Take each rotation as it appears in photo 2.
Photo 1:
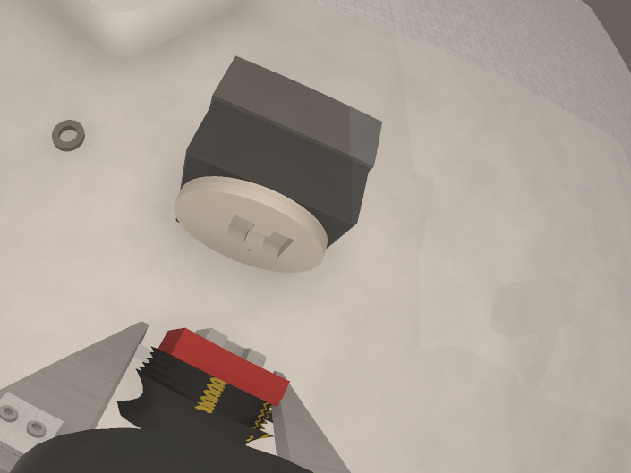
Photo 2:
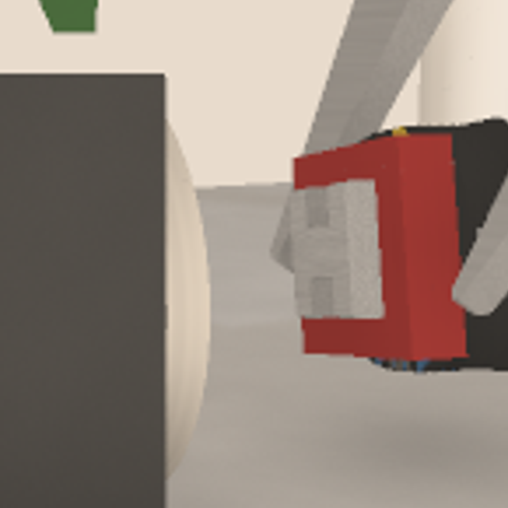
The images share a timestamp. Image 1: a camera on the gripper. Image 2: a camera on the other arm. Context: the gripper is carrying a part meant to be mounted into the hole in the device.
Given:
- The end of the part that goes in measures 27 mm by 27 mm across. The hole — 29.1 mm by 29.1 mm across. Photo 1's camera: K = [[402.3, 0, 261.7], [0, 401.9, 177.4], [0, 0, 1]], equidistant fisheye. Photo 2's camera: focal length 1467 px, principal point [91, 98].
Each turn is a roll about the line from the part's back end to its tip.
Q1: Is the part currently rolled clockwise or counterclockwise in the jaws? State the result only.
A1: Counterclockwise
